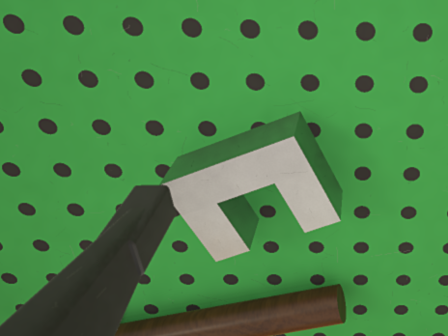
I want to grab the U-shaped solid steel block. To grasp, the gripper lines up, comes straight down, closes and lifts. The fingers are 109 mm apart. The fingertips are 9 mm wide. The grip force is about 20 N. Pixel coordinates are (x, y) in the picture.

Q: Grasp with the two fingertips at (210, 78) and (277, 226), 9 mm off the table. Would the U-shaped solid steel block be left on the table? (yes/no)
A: no
